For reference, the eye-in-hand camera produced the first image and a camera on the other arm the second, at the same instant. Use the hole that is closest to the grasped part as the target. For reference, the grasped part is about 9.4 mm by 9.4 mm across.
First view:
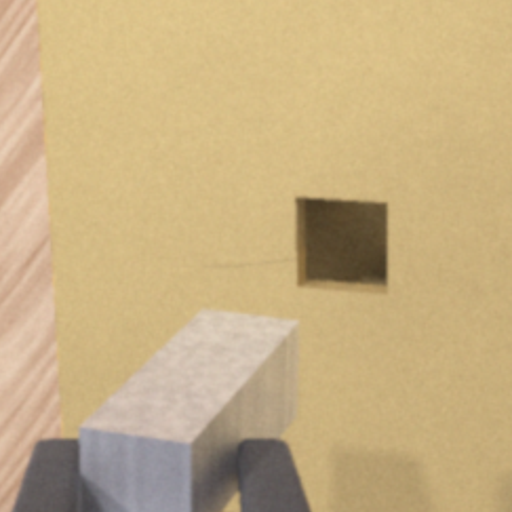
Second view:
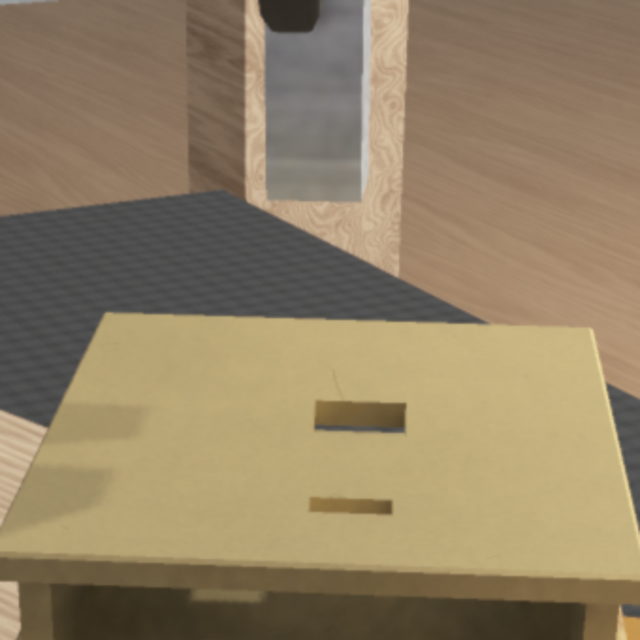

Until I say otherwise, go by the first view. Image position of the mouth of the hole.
x=341, y=245
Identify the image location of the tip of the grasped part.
x=250, y=362
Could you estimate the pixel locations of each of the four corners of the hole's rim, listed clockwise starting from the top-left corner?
x=295, y=196, x=387, y=202, x=388, y=294, x=297, y=287
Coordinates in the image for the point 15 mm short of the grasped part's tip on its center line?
x=196, y=421
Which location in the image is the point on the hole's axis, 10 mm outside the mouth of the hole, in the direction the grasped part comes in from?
x=311, y=273
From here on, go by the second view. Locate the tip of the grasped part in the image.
x=318, y=188
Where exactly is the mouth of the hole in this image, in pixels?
x=359, y=417
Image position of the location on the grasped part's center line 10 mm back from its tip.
x=318, y=85
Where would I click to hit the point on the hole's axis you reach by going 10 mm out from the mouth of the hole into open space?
x=361, y=325
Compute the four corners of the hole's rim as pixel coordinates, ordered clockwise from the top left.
x=315, y=400, x=406, y=403, x=405, y=435, x=310, y=432
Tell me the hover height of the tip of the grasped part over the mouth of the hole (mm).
23.5
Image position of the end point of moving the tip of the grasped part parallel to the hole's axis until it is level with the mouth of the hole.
x=314, y=410
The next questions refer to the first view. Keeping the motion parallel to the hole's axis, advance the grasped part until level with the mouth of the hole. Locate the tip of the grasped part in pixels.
x=326, y=288
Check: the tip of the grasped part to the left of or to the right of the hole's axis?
Left
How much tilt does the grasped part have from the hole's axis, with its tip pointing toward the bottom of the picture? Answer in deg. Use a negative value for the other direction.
-1
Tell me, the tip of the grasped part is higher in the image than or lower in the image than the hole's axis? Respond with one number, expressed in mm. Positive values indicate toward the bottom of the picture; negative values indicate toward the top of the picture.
4.9
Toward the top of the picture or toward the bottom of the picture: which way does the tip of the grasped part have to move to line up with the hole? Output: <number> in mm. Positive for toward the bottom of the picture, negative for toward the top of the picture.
-4.9
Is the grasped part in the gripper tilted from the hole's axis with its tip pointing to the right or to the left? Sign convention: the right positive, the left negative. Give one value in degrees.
-2
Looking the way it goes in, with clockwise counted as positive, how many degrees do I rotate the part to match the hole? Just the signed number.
-3
